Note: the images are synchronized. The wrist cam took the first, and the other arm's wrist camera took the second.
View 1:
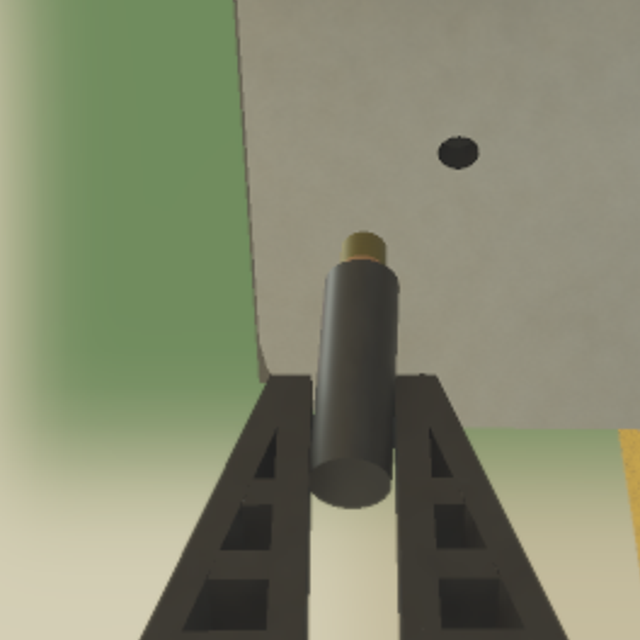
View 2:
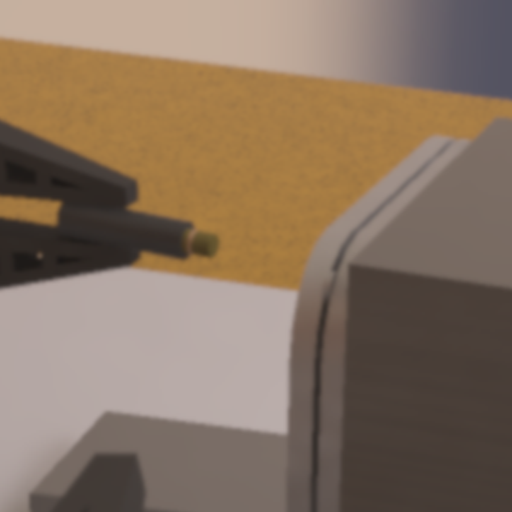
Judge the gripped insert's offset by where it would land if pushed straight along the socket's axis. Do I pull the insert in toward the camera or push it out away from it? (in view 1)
Push it out away from the camera, 10.8 mm.

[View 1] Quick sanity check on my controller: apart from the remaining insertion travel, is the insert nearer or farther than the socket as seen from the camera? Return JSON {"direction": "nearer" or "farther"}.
{"direction": "nearer"}

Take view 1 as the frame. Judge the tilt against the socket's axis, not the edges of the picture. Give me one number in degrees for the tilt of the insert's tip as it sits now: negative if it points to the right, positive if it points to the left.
-2°

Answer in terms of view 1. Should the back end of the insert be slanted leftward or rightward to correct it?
It should be slanted rightward.

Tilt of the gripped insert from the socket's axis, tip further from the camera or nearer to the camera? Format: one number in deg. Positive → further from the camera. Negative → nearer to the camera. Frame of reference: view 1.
-2

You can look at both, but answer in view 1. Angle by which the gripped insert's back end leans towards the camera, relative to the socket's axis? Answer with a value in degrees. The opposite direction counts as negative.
-2

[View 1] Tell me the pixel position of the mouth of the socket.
(458, 152)

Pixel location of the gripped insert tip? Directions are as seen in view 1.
(364, 247)

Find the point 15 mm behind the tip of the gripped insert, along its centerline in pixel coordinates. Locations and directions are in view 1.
(357, 358)

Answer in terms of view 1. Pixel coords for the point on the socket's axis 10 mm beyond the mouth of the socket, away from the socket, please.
(461, 207)

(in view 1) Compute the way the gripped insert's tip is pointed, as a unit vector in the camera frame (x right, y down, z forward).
[0.03, -0.74, 0.68]

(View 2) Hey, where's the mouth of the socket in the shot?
(377, 306)

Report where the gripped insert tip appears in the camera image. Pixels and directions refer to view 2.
(214, 246)

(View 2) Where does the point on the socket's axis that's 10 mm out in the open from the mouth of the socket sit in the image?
(327, 298)

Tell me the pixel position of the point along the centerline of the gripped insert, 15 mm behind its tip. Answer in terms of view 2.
(138, 231)

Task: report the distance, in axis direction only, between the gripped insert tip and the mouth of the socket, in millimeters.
28.5

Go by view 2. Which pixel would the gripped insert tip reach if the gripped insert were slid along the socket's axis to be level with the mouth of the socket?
(363, 269)

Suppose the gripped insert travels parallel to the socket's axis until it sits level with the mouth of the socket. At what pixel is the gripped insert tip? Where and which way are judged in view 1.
(367, 79)
